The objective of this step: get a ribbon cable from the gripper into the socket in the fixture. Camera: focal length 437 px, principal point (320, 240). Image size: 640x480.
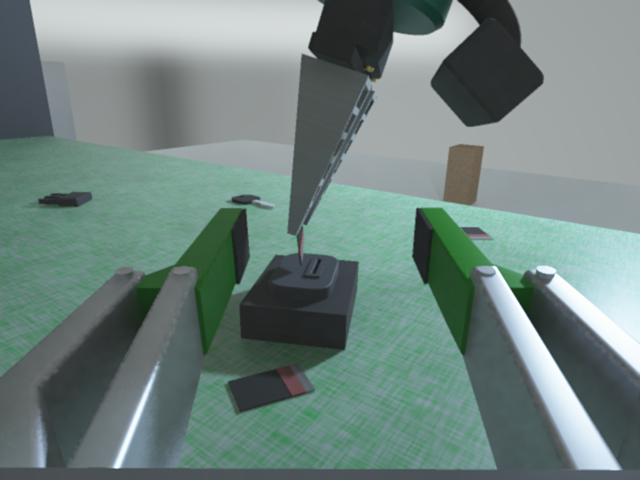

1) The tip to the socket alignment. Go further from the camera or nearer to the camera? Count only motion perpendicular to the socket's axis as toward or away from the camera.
Nearer

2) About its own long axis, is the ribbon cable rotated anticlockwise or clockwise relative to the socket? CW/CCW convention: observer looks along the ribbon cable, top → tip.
Anticlockwise

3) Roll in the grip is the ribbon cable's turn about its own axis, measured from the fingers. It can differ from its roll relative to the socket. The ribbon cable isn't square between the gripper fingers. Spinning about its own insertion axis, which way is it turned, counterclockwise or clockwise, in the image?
counterclockwise

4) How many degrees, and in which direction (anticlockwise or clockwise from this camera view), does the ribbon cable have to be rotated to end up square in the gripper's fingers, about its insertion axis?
5°, clockwise

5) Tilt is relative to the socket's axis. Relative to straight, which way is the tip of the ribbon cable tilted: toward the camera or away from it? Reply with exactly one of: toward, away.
away

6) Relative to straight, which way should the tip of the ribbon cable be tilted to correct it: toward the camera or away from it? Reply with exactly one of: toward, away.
toward
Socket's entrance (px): (316, 265)
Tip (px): (302, 253)
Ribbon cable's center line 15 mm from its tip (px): (299, 231)
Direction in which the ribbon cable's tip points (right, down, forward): [0.07, 0.75, 0.66]
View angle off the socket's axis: 67 degrees
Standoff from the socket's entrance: 5 mm
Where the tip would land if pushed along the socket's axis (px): (302, 261)
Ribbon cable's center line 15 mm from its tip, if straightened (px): (302, 226)
